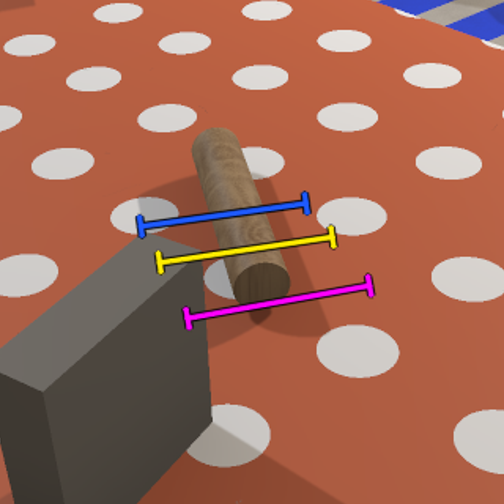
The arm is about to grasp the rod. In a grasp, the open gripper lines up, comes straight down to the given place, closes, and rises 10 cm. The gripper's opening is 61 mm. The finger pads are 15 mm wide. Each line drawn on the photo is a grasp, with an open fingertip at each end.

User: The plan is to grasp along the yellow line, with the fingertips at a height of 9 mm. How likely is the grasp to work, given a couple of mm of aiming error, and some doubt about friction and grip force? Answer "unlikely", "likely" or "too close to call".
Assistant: likely
